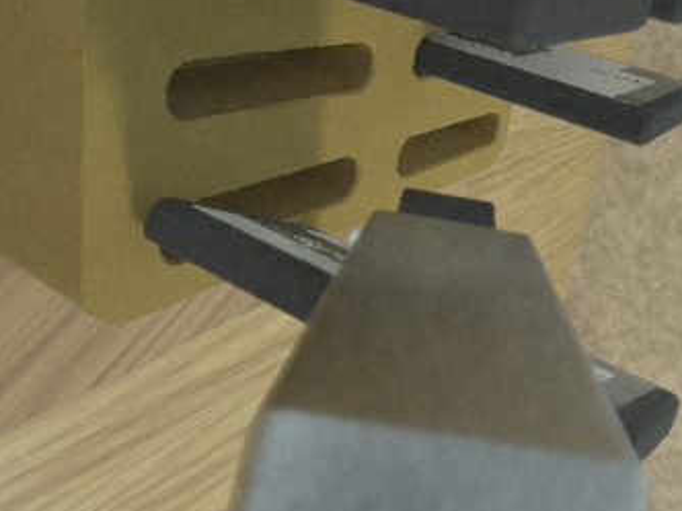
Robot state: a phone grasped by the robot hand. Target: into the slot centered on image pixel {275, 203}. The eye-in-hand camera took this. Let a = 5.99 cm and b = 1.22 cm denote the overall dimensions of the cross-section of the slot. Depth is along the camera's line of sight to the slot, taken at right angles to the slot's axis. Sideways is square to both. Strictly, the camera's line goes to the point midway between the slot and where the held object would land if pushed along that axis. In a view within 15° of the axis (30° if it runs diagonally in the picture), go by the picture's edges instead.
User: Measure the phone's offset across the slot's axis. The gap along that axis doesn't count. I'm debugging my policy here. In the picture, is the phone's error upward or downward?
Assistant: Downward

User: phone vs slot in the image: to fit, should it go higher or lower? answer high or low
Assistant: high

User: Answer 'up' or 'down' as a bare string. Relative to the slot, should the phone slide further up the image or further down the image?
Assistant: up

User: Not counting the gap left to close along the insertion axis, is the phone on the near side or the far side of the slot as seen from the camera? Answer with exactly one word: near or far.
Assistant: near

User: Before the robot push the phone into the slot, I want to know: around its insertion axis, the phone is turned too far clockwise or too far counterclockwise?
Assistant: Too far clockwise

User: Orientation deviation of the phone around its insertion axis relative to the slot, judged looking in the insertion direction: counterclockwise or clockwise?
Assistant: clockwise

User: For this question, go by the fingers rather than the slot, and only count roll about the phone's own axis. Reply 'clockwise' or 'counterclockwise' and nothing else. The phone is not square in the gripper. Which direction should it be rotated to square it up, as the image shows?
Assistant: counterclockwise

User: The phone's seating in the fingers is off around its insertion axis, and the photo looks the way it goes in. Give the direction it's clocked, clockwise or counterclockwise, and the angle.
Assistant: clockwise, 26°

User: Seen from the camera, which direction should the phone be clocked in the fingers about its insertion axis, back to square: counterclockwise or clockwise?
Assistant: counterclockwise
